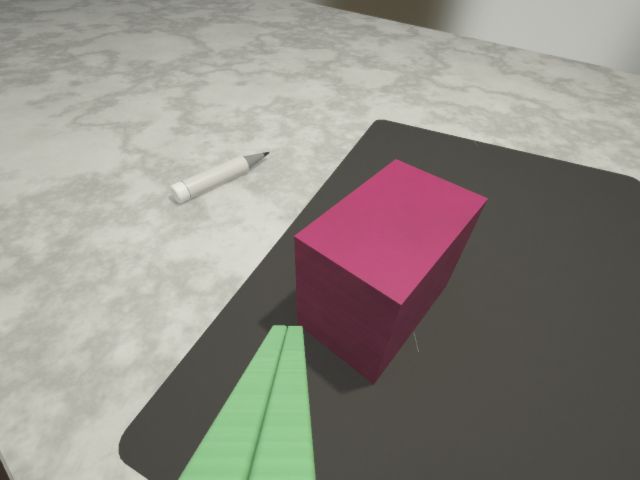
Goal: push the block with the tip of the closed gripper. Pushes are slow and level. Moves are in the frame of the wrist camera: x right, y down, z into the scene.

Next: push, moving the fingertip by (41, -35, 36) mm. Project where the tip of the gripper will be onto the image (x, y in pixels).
(371, 256)

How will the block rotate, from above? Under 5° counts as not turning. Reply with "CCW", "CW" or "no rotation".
no rotation
